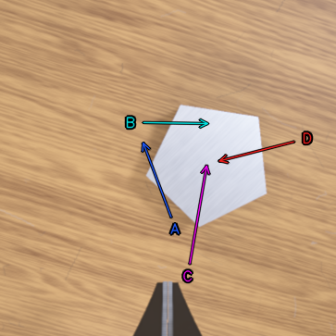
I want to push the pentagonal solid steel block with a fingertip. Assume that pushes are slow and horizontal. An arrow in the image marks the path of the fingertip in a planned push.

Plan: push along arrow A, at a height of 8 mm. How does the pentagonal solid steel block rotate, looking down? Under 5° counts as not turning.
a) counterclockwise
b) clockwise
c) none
b
